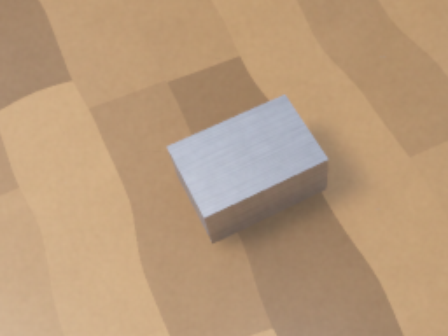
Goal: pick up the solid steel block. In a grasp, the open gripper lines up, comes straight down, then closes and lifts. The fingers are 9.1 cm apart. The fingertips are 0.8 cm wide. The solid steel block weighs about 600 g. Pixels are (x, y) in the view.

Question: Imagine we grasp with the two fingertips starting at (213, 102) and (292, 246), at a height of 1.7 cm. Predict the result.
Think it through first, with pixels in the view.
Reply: Way in: clear.
The fingers overlap it by 1.1 cm from their tips.
Width at the pads: 4.3 cm
Once gripped, the pads press on it head-on.
Weight: about 600 g
Center of mass: (249, 168), 0.1 cm horizontally from the middle of where it's gripped
The pads can hold that.
Answer: It's held firmly, and lifts cleanly.
